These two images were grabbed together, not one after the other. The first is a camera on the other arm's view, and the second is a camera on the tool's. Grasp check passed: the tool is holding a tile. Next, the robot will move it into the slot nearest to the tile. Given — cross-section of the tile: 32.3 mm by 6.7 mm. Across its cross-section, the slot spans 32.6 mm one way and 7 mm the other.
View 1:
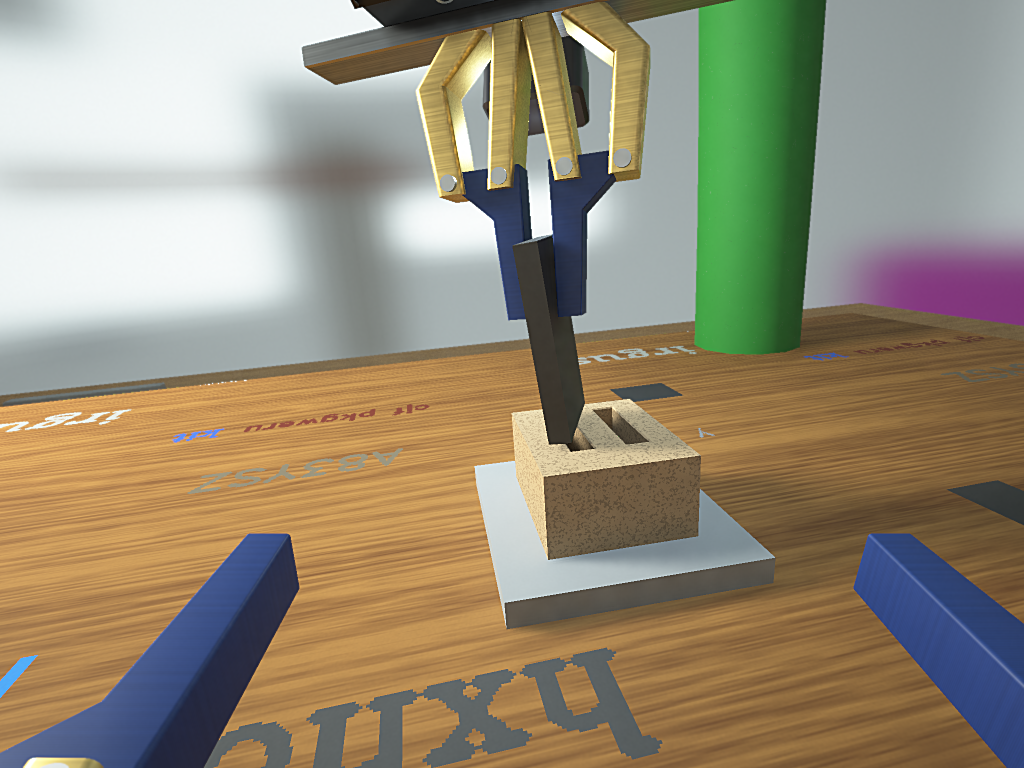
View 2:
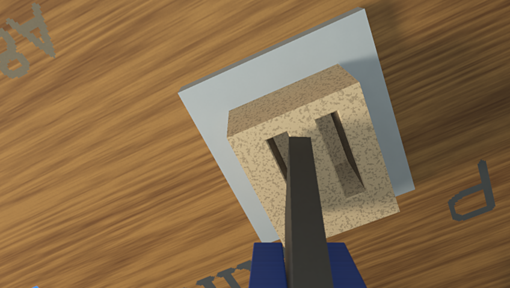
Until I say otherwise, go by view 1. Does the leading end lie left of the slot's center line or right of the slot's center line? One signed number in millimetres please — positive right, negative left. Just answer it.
0.1

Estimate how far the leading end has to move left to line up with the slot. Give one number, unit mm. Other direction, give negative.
0.1

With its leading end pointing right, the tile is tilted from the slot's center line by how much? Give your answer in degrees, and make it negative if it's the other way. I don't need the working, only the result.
7

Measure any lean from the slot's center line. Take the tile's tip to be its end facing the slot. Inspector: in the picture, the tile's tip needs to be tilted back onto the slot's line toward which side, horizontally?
Left

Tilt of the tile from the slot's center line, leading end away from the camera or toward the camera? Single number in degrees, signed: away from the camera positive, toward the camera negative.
1

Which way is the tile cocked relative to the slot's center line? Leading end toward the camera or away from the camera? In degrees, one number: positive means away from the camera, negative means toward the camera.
1

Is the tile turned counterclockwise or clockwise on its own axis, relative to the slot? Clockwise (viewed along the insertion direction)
Clockwise

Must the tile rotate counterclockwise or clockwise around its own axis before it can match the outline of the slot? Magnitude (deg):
Counterclockwise, 24°
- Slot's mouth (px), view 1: (568,429)
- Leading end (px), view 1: (568,422)
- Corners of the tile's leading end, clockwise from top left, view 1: (566,405), (585,403), (571,443), (548,445)
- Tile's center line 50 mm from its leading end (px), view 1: (541,263)
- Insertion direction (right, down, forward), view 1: [0.07, 0.96, 0.28]
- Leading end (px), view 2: (296,180)
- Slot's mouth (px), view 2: (295,176)
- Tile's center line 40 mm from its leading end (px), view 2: (302,277)
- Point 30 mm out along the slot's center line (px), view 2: (312,236)
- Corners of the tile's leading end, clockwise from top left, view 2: (288,136), (310,136), (303,218), (284,217)
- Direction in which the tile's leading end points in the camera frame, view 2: [0.07, -0.46, 0.88]
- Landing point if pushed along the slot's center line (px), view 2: (295,176)
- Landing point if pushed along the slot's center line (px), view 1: (568,429)
